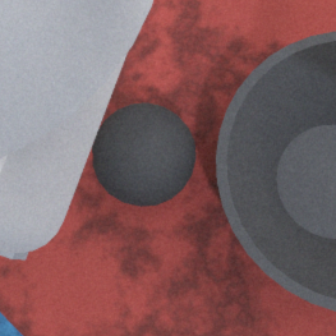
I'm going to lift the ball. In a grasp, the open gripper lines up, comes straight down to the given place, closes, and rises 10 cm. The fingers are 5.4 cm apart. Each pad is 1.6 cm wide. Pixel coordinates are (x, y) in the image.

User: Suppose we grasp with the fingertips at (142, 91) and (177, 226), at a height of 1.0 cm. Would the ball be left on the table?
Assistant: No.
